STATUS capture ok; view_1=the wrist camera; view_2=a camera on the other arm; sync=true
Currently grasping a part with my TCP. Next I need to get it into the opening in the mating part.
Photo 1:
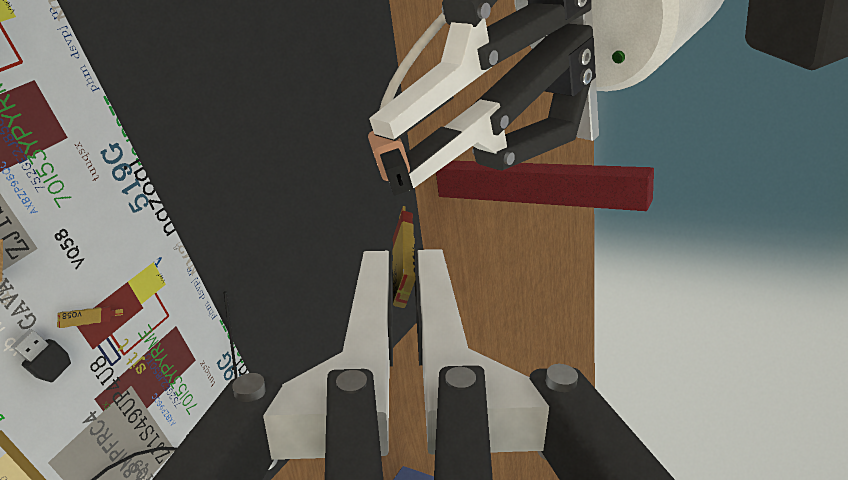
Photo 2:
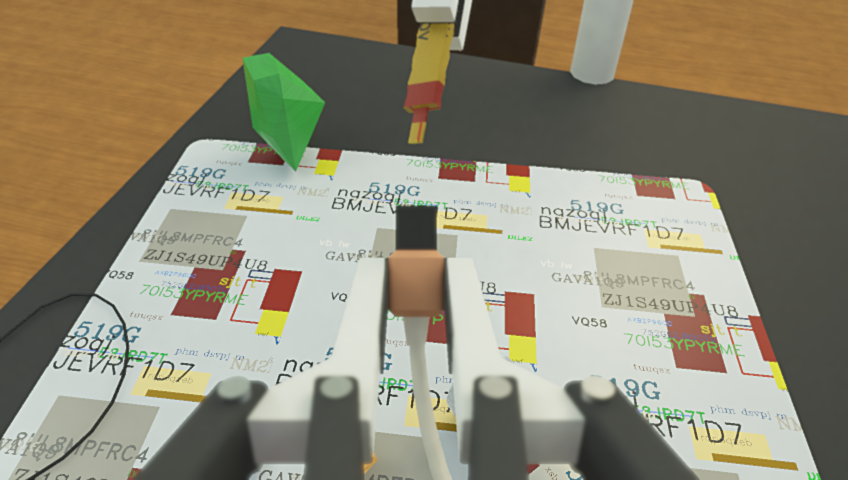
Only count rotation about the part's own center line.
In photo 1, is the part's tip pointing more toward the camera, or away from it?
away
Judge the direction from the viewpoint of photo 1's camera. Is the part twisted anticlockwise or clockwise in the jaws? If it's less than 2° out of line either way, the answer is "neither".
clockwise
